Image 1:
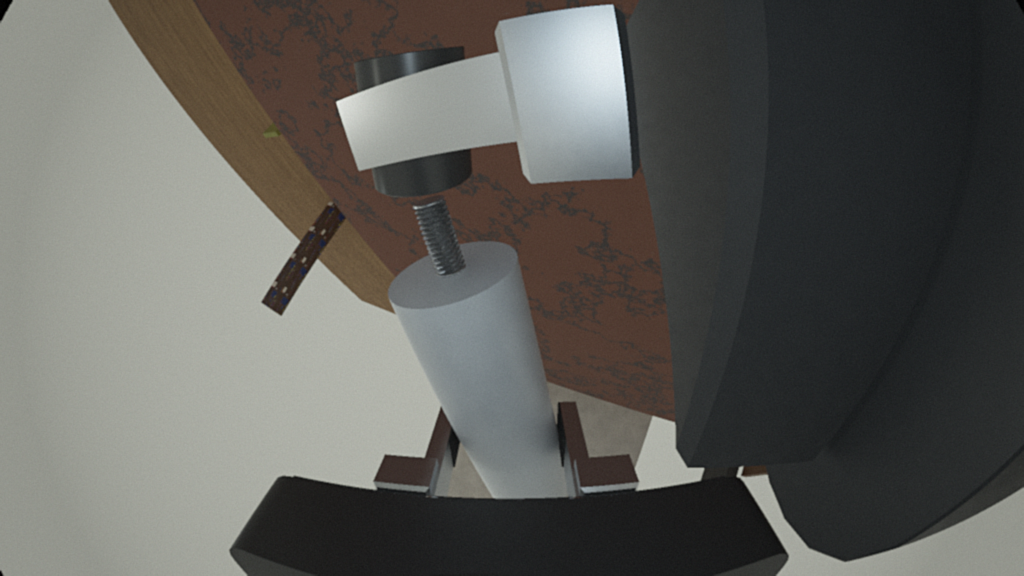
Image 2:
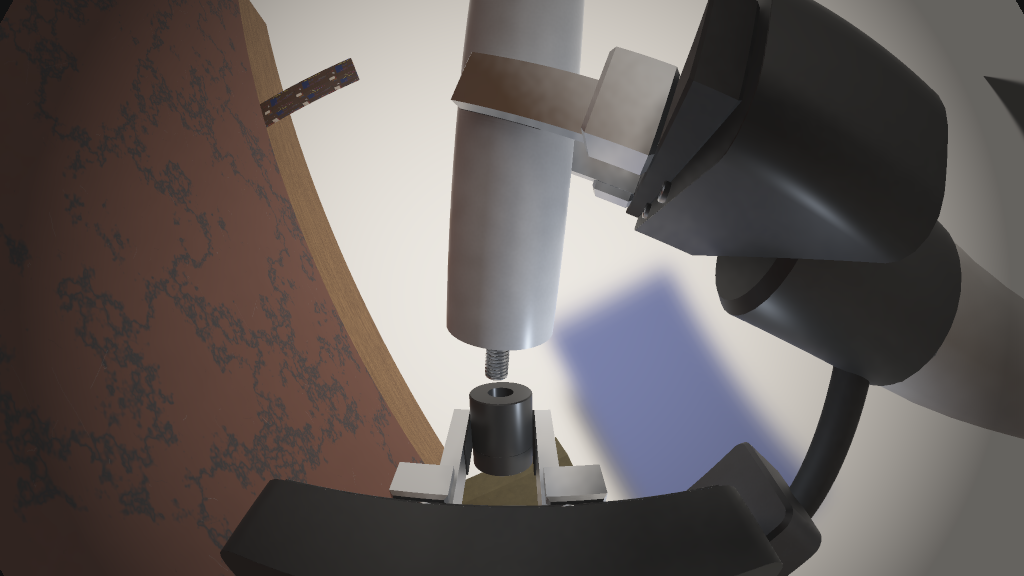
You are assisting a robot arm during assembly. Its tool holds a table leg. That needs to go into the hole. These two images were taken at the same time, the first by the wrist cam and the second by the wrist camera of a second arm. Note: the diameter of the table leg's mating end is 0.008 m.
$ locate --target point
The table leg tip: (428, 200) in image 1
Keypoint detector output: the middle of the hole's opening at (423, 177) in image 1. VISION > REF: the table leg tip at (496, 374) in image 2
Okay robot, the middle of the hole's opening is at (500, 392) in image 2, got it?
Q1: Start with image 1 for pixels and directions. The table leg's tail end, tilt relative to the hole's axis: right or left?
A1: Right

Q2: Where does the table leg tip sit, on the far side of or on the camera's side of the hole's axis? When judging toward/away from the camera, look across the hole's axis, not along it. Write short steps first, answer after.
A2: Image 1: leading end at (428, 200), hole at (423, 177)
Image 2: leading end at (496, 374), hole at (500, 392)
Let g be the gap along the axis, d the offset away from image 1's camera, and s the offset to the right in image 1
s ≈ 0.3 mm
In image 1 it looks 5.4 mm out along the axis: 0.94 g - 0.34 d = 5.4
In image 2 it looks -1.3 mm across the axis (right is positive): -0.84 d - 0.53 s = -1.3
Solving: g = 6.2 mm, d = 1.4 mm
Answer: Far side

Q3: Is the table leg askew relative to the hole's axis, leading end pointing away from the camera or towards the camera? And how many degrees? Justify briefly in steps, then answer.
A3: Leading end at (428, 200)
50 mm back along its center line: (484, 364)
If it were straight, that would be at (454, 348)
The difference has a component of 25.2 px towards the camera
At about 2.48 px/mm, that's 25.2 / 2.48 = 10.2 mm
Its tail end leans asin(10.2 / 50) = 12° that way, so its leading end points away from the camera
Answer: 12° away
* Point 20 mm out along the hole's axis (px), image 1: (435, 253)
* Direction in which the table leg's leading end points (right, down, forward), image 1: [-0.22, -0.84, -0.50]
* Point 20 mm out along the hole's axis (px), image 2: (498, 335)
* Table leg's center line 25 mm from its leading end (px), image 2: (501, 306)
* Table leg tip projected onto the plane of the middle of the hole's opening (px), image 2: (496, 391)
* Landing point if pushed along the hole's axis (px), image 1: (424, 175)

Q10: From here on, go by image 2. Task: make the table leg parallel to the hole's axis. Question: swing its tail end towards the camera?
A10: No

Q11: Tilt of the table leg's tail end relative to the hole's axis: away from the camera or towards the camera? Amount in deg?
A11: 14° towards

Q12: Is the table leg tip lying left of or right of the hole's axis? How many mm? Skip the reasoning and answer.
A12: 1.3 mm left
